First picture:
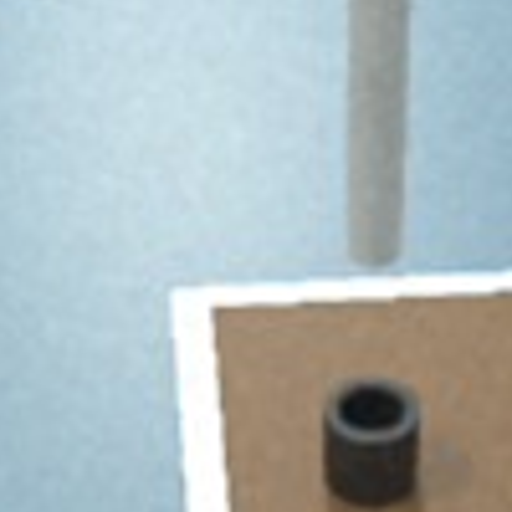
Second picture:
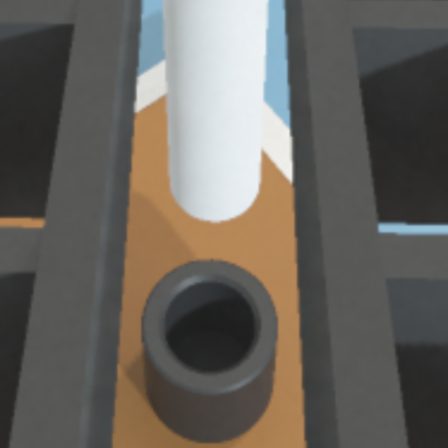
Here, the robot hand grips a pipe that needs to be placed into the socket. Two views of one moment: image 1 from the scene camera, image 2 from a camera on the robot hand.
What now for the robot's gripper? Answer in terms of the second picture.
It's lined up and straight, so guide it straight in.
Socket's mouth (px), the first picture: (372, 408)
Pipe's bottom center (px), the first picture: (373, 249)
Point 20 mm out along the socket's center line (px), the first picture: (374, 324)
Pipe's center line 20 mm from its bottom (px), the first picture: (375, 156)
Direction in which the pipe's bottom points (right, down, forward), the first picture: [0.00, 0.62, 0.79]
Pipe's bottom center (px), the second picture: (214, 179)
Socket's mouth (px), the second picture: (209, 323)
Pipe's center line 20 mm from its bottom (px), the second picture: (214, 82)
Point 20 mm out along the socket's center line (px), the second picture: (210, 251)
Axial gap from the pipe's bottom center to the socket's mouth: 37.1 mm
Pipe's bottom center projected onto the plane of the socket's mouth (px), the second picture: (213, 322)
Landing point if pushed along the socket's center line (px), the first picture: (369, 407)
